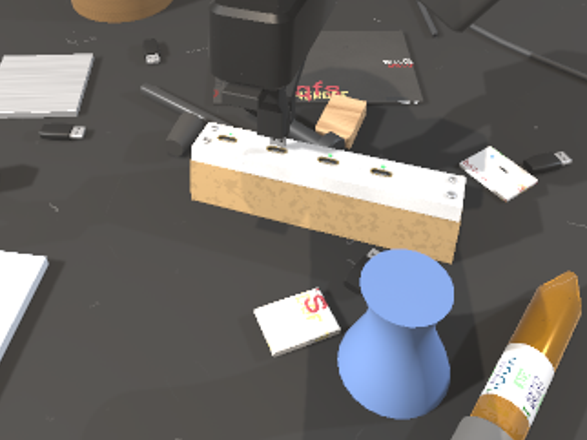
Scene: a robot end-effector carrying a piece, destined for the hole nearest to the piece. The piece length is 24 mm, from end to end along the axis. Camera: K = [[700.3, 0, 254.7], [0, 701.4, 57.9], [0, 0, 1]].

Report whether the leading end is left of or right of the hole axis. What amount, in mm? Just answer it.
Right, 0.3 mm
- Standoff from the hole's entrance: 3.3 mm
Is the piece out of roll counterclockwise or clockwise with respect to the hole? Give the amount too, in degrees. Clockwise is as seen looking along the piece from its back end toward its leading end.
Can't tell exactly from this view: somewhere between 32° clockwise and 10° counterclockwise. I'd look again from closer, or from another side.
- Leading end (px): (277, 144)
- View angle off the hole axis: 53°
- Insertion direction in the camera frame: [-0.02, 0.87, 0.49]
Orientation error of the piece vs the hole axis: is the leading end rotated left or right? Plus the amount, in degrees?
Can't tell exactly from this view: probably between 20° left and 12° right. A closer look or another angle would help.
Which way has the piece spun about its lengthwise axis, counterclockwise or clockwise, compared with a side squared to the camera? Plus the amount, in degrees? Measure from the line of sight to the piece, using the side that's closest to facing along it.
Can't tell exactly from this view: somewhere between 35° clockwise and 6° counterclockwise. A closer look or another angle would help.
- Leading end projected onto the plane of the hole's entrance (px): (277, 149)
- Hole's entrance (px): (276, 149)
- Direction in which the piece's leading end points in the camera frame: [-0.02, 0.87, 0.49]
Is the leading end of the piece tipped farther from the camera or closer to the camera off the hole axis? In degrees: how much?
Hard to tell from this view: probably between 5° closer and 26° farther. I'd look again from closer, or from another side.
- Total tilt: 0°
